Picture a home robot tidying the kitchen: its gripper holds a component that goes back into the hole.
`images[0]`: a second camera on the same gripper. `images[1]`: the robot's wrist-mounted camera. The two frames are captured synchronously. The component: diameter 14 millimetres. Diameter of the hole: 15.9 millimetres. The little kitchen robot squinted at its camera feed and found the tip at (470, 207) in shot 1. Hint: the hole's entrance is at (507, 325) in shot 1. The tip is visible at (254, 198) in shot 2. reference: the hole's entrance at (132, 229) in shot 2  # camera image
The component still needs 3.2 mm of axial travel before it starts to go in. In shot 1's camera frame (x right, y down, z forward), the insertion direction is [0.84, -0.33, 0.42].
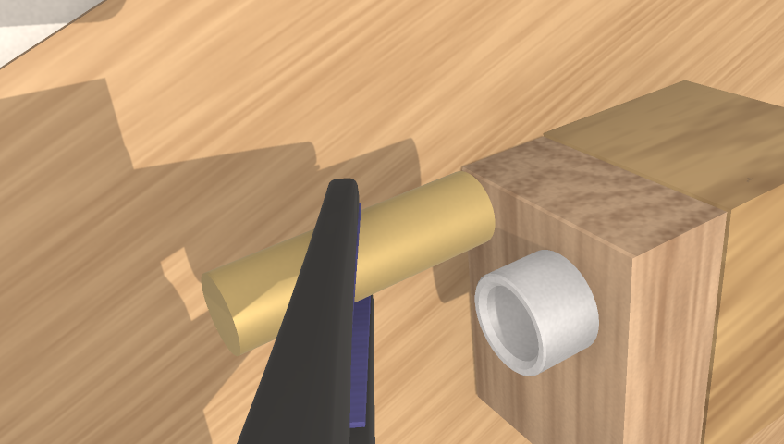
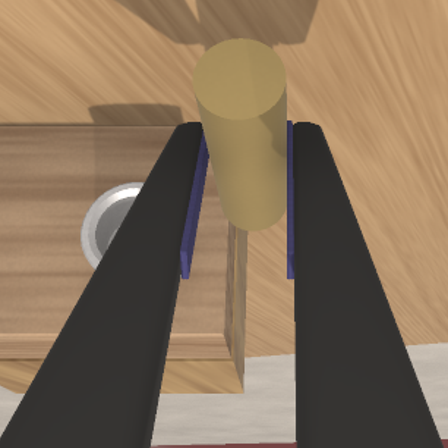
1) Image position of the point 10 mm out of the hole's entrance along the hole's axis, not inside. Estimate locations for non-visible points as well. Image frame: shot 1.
(466, 346)

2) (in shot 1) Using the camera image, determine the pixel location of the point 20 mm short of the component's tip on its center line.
(378, 246)

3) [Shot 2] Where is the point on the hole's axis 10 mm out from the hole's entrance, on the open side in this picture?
(123, 211)

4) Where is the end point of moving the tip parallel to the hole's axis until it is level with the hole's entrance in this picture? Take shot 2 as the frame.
(254, 204)

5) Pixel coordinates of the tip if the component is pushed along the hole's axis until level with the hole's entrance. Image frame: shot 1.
(484, 201)

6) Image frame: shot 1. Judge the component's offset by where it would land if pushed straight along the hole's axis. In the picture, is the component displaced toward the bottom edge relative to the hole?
No

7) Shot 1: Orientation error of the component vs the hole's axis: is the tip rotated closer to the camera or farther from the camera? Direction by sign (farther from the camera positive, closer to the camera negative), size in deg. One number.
0.8

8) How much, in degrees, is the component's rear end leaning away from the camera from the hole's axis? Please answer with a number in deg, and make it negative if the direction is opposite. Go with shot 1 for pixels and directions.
-0.8

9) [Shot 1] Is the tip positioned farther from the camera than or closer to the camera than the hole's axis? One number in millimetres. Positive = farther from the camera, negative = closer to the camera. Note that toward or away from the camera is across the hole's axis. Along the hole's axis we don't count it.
-11.5

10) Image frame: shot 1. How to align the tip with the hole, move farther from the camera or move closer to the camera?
Farther
